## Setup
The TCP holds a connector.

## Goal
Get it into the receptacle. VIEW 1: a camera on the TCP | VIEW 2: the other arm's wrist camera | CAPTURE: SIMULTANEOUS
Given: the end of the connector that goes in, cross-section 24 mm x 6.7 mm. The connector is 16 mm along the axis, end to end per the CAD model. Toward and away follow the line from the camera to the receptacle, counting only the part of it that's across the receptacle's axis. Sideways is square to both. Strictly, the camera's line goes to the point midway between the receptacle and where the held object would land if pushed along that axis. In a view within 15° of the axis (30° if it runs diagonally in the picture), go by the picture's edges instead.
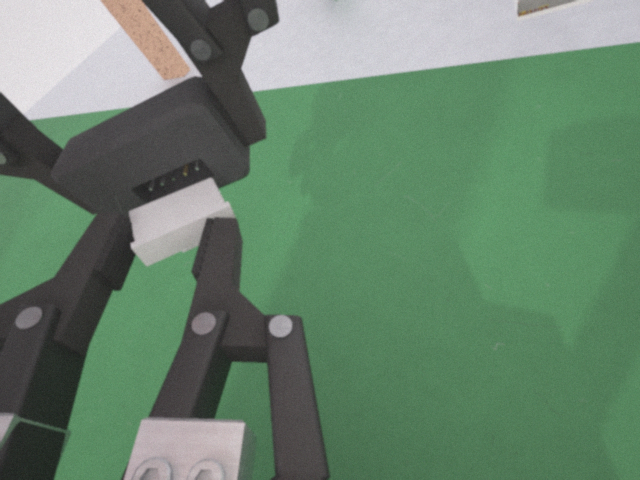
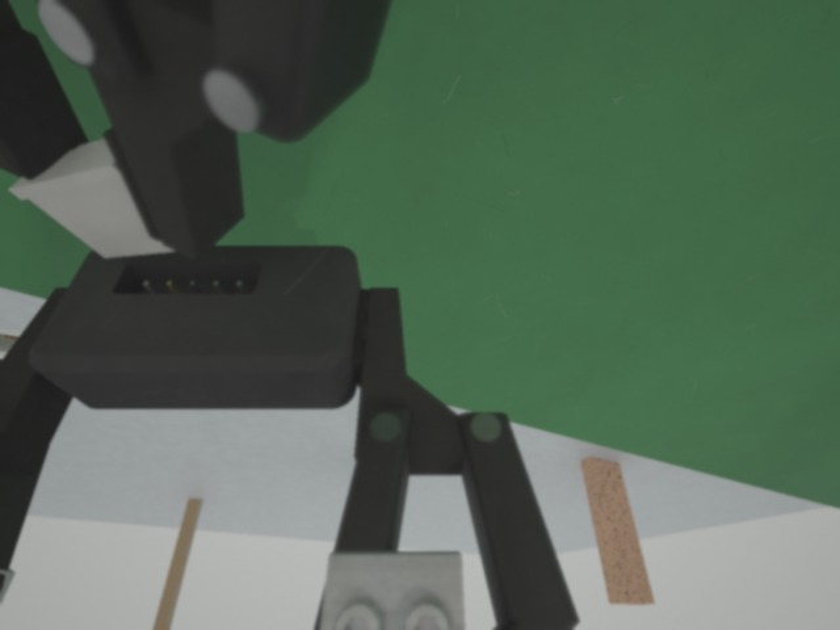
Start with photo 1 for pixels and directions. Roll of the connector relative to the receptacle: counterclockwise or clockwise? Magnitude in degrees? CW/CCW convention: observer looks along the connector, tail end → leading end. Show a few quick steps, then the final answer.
Across its leading end, its midline runs from [134, 219] to [215, 185]
Matched to the receptacle, that would run from [141, 226] to [210, 177]
So it's rolled about 15° clockwise
Answer: 15° clockwise
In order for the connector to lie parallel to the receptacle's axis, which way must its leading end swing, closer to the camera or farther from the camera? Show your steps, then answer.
Leading end at [176, 202]
10 mm back along its center line: [183, 223]
If it were straight, that would be at [171, 228]
The difference has a component of 5.7 px closer to the camera
At about 2.46 px/mm, that's 5.7 / 2.46 = 2.3 mm
Its tail end leans asin(2.3 / 10) = 13° that way, so its leading end points farther from the camera
Answer: Closer
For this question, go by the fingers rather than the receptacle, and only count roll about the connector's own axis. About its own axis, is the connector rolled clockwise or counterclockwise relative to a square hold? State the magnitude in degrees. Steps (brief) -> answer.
Across its leading end, its midline runs from [134, 219] to [215, 185]
Square in the fingers, that would run from [130, 213] to [218, 191]
So it's rolled about 11° counterclockwise
Answer: 11° counterclockwise
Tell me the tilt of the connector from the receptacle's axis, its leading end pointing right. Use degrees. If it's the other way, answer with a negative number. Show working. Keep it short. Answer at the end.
Leading end at [176, 202]
10 mm back along its center line: [183, 223]
If it were straight, that would be at [171, 228]
The difference has a component of 11.0 px right
At about 4.05 px/mm, that's 11.0 / 4.05 = 2.7 mm
Its tail end leans asin(2.7 / 10) = 16° that way, so its leading end points left
Answer: -16
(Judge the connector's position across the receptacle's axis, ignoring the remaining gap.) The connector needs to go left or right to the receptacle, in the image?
Left
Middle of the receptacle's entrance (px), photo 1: [172, 182]
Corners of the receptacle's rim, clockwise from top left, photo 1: [129, 189], [200, 157], [215, 175], [148, 204]
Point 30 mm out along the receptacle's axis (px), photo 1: [156, 264]
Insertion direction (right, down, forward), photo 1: [-0.14, -0.77, 0.62]
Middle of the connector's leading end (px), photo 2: [160, 240]
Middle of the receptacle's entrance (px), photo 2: [189, 277]
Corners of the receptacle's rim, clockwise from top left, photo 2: [127, 262], [263, 262], [254, 294], [110, 294]
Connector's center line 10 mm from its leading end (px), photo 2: [107, 192]
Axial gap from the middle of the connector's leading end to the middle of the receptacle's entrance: 8.3 mm
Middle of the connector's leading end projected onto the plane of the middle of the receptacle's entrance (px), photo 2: [181, 273]
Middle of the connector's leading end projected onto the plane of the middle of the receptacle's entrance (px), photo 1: [179, 182]
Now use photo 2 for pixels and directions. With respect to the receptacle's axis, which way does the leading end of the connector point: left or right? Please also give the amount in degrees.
15° right
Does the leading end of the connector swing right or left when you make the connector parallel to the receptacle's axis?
Left
